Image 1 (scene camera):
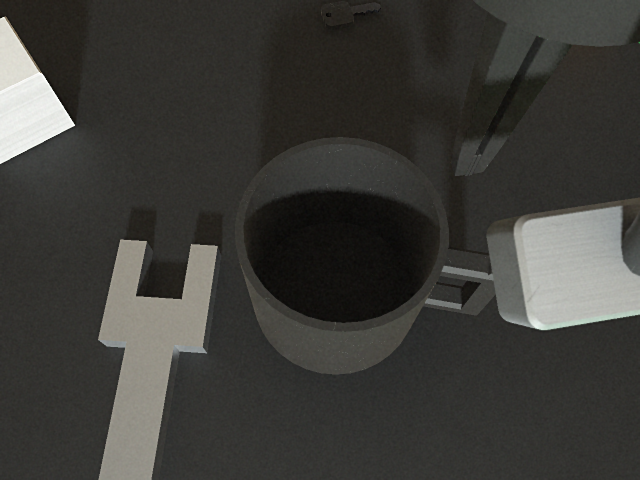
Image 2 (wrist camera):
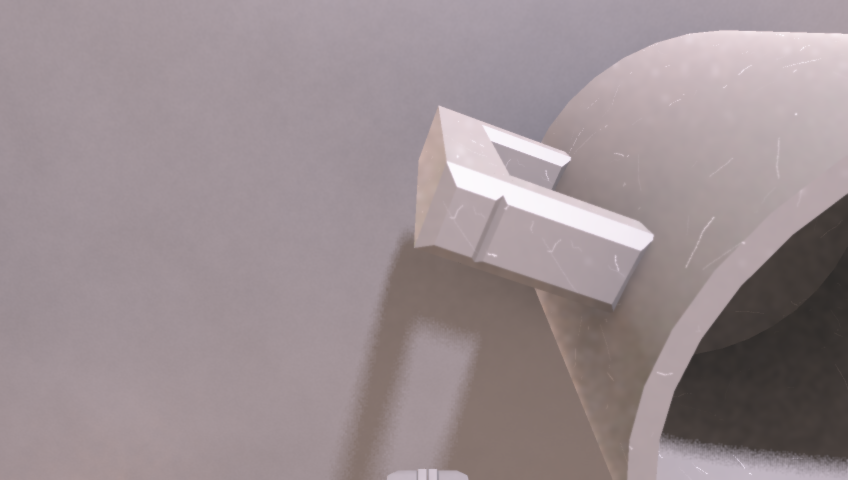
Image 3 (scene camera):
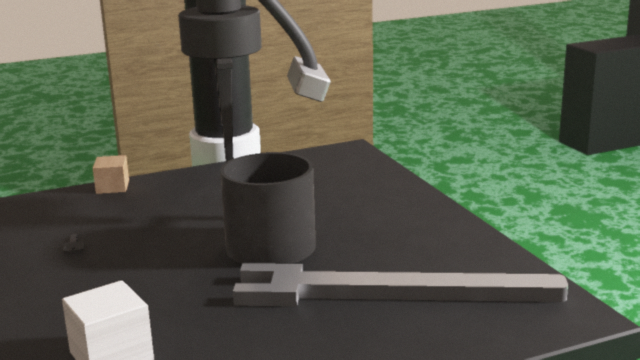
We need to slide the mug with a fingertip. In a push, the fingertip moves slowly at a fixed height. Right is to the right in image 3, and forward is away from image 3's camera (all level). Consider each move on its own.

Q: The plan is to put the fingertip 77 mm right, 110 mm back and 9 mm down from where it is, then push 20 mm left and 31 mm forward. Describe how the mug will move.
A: It slides along with almost no turn.

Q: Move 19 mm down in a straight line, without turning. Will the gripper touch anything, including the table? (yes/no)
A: no

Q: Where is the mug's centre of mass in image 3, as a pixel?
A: (270, 212)

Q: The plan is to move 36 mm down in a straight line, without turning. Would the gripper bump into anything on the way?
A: No.

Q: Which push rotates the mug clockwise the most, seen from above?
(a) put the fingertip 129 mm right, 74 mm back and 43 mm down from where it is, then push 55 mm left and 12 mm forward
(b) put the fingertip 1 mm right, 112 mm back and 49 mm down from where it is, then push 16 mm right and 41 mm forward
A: (b)

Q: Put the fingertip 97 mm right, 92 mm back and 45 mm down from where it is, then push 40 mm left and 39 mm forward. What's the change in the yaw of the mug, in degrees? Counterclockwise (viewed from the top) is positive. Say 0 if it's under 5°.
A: 23

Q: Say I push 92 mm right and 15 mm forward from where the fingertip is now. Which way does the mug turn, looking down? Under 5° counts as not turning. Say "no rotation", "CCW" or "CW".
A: CW

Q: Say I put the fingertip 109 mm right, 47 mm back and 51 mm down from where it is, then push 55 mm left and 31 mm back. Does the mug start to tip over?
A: No.

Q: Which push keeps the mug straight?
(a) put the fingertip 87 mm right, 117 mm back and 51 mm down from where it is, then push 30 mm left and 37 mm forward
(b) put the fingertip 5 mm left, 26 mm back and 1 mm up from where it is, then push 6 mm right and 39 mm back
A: (a)
